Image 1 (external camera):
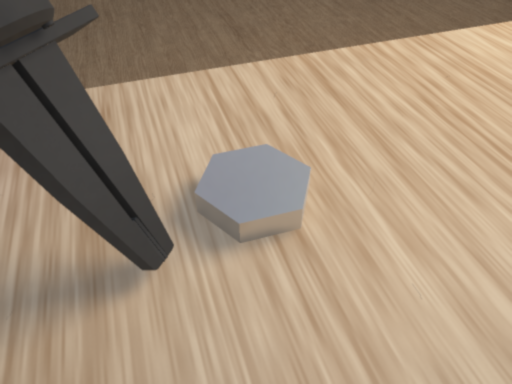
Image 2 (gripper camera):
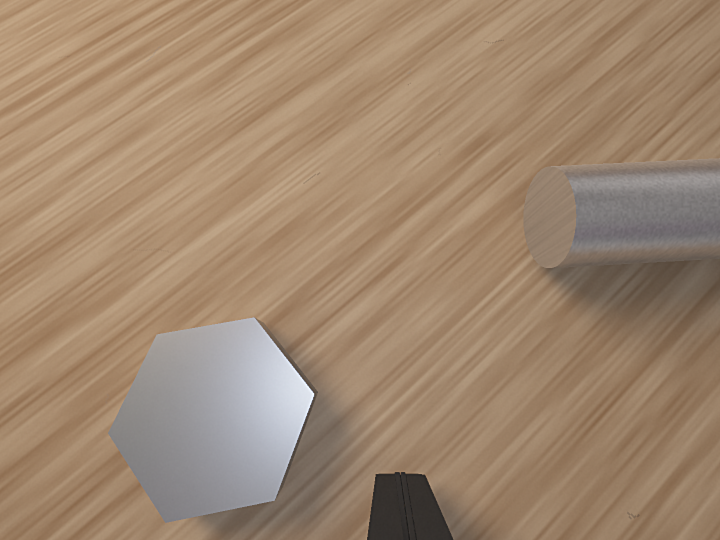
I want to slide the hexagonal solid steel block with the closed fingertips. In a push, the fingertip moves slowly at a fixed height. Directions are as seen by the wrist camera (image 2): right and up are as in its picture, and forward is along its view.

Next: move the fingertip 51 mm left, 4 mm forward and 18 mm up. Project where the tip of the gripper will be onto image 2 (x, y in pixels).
(259, 425)

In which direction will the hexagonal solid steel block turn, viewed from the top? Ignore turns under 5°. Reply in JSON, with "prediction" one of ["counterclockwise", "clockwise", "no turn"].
{"prediction": "no turn"}
